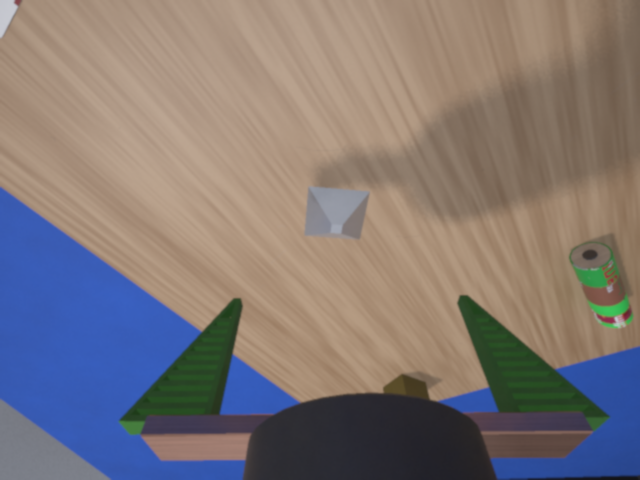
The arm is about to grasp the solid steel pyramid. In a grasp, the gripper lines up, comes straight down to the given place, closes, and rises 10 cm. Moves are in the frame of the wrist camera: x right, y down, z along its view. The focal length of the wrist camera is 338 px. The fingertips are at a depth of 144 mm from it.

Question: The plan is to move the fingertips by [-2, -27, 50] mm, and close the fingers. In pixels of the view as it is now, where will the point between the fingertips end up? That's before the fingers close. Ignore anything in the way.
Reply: [339, 238]

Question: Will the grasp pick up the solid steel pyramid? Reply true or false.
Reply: false
